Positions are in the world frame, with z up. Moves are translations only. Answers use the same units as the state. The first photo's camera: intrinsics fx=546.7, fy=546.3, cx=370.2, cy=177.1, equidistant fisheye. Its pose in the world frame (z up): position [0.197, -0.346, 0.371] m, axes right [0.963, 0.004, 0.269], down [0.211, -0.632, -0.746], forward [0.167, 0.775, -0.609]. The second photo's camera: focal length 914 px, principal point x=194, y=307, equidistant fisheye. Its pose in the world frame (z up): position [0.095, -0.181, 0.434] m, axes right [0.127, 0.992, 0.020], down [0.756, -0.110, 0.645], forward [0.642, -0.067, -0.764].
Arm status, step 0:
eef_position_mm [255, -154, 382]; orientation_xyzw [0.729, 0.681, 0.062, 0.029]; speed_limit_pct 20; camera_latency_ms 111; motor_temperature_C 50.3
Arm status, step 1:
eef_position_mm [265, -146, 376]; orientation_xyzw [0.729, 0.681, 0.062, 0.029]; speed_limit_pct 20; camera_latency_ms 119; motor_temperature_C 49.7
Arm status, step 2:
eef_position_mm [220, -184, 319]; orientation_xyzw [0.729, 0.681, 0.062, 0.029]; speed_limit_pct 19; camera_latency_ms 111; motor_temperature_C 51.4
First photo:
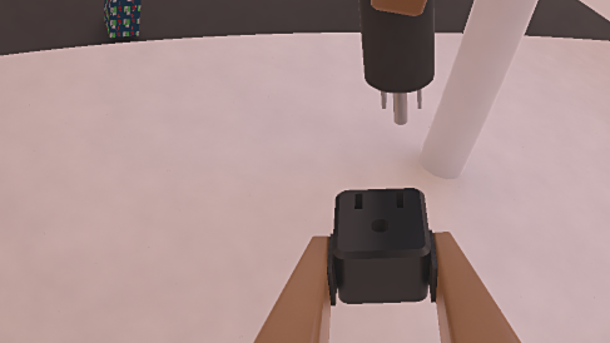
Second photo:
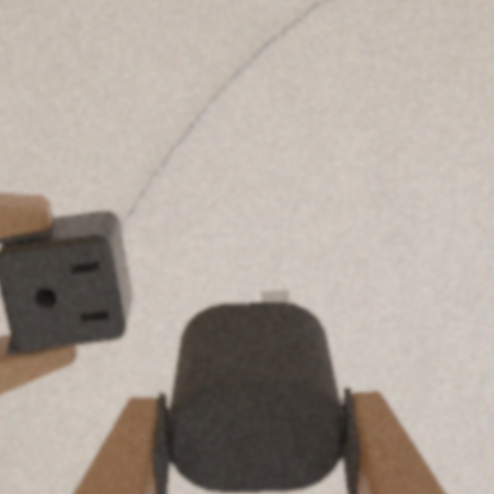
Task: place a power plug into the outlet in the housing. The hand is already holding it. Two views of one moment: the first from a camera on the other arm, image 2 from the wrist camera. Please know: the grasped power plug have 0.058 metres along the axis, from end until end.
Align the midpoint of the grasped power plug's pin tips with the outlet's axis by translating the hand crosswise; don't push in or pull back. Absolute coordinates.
[212, -227, 316]
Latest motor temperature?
51.4 C
